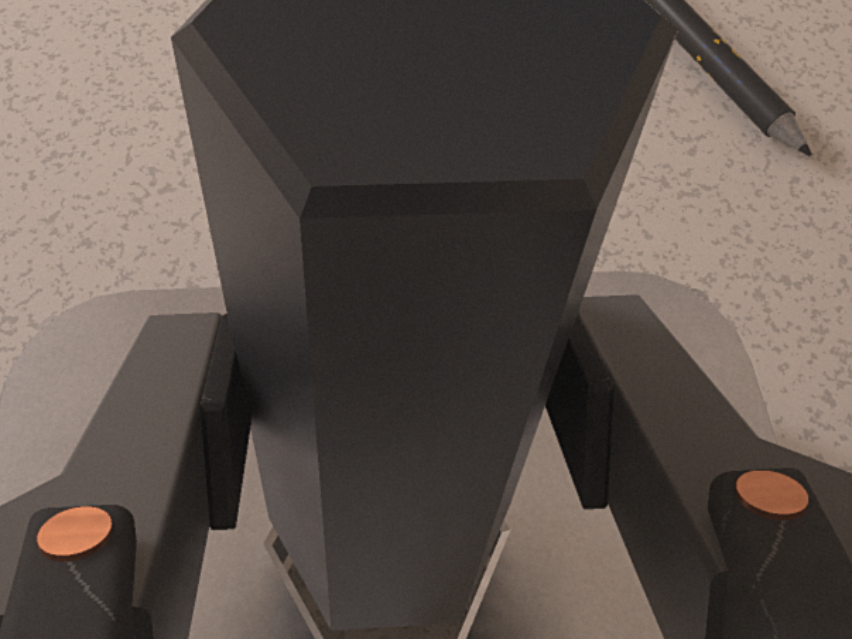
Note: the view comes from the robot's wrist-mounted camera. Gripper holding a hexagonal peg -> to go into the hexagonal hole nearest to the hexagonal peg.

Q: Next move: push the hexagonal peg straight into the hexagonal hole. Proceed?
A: Yes. It's lined up and straight, so guide it straight in.
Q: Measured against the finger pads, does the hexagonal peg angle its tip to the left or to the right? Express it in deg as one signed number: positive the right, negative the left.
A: -1
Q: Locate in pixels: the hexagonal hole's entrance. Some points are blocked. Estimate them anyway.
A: [387, 536]
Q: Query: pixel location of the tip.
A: [390, 514]
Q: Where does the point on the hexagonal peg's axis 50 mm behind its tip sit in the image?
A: [404, 331]
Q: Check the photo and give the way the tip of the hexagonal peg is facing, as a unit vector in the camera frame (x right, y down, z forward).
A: [-0.04, 0.65, 0.76]
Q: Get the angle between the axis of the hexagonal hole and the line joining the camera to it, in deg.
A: 17°
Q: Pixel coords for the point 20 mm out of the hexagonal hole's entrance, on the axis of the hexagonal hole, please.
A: [390, 484]
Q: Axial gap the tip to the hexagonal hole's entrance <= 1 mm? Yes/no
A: no
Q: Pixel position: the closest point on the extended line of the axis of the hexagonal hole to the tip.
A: [388, 514]
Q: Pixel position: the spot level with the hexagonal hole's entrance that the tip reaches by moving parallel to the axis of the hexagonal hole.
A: [389, 536]
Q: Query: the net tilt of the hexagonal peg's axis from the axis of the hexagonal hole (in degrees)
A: 1°
